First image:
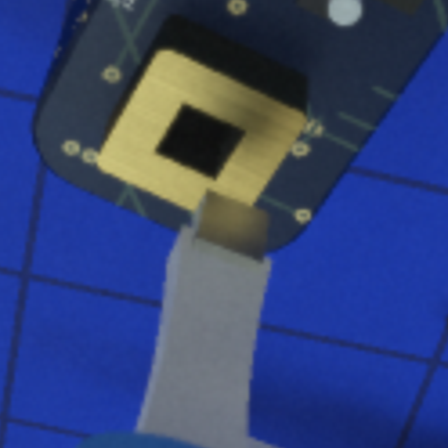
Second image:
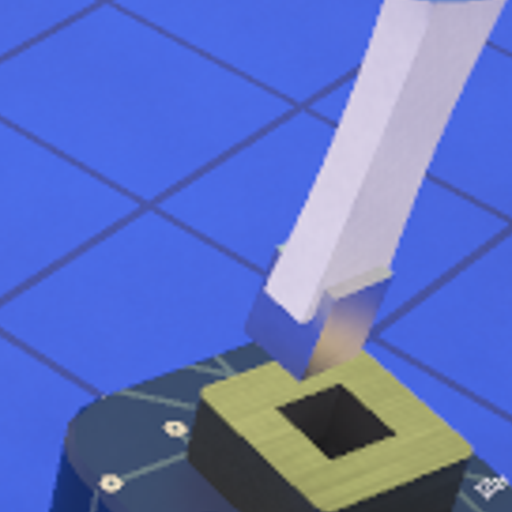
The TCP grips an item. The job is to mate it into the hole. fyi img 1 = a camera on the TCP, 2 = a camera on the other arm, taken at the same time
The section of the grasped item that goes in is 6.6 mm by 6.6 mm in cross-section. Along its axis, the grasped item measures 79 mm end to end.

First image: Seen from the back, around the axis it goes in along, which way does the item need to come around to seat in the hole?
Clockwise
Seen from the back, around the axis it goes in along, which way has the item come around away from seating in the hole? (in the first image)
Counterclockwise
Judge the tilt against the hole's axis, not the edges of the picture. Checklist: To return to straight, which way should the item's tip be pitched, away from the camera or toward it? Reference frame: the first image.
The tip should be pitched 6° toward the camera.
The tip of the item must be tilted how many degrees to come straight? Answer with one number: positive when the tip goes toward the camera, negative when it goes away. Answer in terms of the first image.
+6°
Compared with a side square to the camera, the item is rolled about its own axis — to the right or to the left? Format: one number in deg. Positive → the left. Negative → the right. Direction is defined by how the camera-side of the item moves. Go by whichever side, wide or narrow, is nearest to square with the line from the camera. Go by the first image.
-14
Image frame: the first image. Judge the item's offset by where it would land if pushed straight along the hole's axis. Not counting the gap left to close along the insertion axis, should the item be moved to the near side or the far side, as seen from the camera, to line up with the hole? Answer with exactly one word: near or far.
near
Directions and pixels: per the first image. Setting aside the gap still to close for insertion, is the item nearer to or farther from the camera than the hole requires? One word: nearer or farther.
farther
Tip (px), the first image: (225,225)
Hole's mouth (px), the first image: (199,142)
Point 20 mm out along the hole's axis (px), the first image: (177,270)
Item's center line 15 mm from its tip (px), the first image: (210,316)
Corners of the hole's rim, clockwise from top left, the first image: (183,101), (247,131), (215,181), (152,152)
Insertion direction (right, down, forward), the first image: [0.04, -0.64, 0.77]
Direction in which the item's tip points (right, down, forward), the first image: [0.04, -0.55, 0.83]
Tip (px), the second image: (299,345)
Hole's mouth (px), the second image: (335,421)
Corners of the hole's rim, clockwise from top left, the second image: (274,407), (340,382), (397,434), (331,460)
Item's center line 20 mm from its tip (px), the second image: (382,150)
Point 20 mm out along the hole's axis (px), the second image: (393,226)
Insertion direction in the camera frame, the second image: [-0.07, 0.75, 0.65]
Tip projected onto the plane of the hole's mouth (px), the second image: (277,424)
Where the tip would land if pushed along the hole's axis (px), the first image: (233,173)
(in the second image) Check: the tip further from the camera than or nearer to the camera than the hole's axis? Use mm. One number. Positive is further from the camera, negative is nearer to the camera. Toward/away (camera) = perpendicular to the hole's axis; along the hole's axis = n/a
-2
